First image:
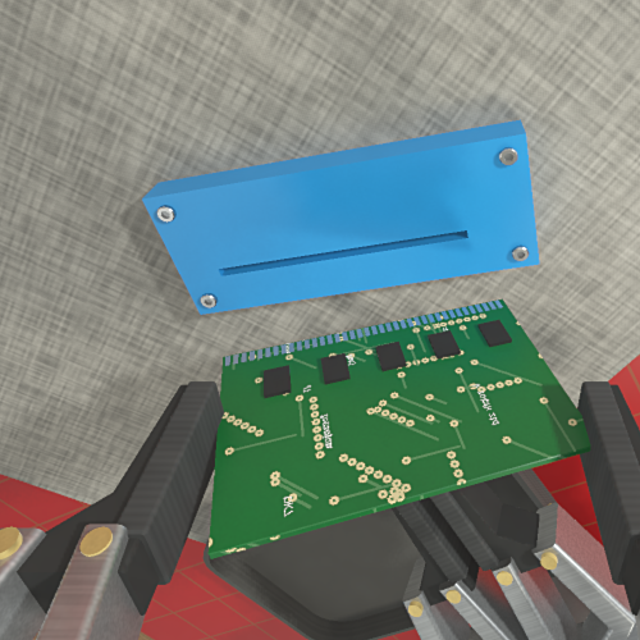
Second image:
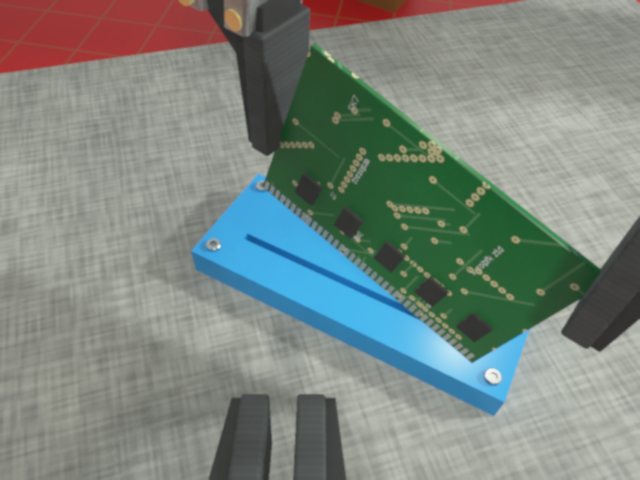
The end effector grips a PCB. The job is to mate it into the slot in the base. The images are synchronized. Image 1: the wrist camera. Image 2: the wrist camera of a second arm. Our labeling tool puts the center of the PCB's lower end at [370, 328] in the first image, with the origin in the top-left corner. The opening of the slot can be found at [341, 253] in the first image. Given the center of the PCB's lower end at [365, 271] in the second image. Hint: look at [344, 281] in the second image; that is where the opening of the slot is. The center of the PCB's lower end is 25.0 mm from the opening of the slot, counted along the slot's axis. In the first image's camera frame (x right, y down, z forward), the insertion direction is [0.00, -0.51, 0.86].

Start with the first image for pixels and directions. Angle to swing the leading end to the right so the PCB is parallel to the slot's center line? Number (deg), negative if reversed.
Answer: 15.0
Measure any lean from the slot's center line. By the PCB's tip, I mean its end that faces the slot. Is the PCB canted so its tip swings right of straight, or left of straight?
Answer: Left
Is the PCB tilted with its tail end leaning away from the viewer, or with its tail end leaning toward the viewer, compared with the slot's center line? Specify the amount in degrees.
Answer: 6.2° toward
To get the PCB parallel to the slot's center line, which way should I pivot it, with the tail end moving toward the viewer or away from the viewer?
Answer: away
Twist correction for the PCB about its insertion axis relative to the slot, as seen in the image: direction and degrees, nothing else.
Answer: counterclockwise 8.3°
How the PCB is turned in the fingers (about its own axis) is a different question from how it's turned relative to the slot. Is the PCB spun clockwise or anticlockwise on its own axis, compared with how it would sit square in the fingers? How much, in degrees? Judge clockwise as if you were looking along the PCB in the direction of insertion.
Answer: 2.3° anticlockwise
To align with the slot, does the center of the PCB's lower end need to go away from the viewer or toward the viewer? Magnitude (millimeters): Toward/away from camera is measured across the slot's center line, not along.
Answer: 5.2 mm toward
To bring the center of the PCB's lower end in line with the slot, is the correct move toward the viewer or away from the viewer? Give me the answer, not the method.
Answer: toward
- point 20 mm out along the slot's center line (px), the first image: [330, 293]
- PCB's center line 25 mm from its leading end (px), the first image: [389, 391]
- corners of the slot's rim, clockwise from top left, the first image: [219, 268], [464, 230], [466, 238], [223, 276]
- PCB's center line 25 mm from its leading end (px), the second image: [400, 227]
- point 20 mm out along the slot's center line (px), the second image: [349, 244]
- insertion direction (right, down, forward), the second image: [-0.04, 0.62, 0.78]
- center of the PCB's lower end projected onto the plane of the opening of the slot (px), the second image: [357, 316]
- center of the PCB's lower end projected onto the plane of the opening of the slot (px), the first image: [378, 275]
